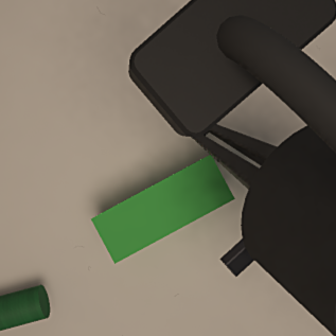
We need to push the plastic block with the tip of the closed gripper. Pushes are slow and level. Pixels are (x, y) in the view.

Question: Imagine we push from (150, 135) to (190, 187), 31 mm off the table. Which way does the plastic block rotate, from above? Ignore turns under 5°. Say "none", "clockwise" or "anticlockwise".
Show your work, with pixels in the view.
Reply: In the view, it goes mostly down.
The center of mass is at (161, 207).
The push's line passes right of the center of mass.
Pushing down, right of the center of mass, turns it clockwise.
Answer: clockwise
